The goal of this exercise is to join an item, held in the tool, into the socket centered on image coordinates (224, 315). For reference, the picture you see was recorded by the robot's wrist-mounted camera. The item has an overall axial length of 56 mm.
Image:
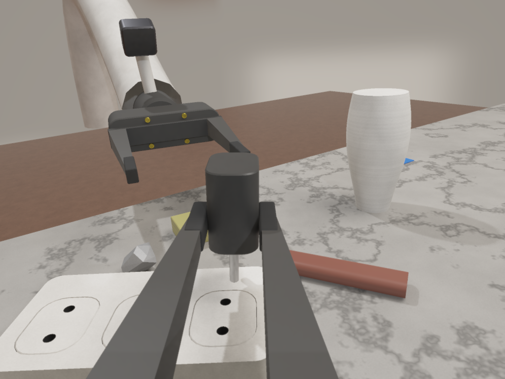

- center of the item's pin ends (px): [235, 269]
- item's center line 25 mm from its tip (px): [234, 224]
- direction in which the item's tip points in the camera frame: [0.00, 0.93, 0.37]
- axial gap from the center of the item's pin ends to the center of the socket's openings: 9 mm
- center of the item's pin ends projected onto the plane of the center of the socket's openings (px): [236, 284]

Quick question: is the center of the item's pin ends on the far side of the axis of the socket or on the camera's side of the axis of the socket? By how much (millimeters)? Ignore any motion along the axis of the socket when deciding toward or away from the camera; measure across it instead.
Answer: 22 mm to the far side

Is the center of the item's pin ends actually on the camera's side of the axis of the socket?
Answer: no

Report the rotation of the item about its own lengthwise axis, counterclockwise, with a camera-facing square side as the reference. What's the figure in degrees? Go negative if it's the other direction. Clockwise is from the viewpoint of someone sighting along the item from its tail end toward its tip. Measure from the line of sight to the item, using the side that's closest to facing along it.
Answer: -3.1
